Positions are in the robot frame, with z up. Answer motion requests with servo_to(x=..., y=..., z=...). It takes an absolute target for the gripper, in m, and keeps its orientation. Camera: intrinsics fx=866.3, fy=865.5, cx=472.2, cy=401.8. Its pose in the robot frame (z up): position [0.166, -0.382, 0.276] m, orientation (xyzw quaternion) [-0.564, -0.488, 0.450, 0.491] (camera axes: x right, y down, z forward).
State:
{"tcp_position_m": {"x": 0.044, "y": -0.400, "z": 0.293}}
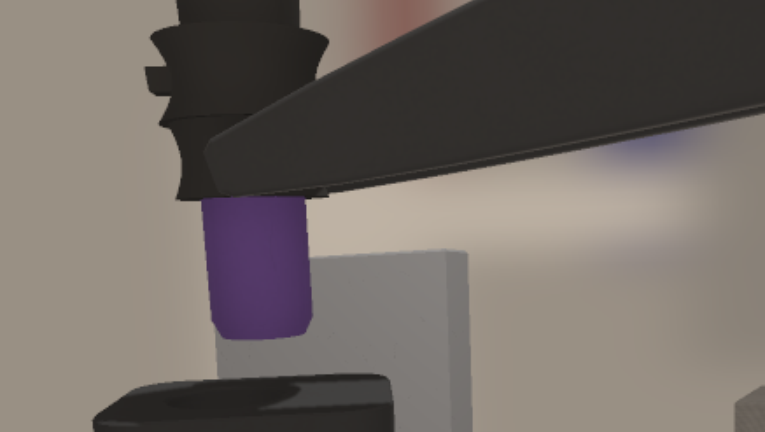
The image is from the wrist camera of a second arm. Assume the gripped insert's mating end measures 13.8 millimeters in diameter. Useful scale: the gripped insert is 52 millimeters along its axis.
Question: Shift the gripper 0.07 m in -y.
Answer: servo_to(x=0.044, y=-0.470, z=0.293)
